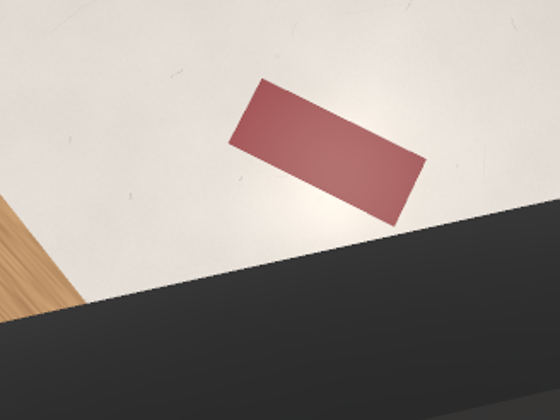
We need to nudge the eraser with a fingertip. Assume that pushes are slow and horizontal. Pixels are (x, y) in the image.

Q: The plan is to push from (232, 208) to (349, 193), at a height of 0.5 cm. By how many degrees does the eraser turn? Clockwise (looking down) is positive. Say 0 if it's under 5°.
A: -19
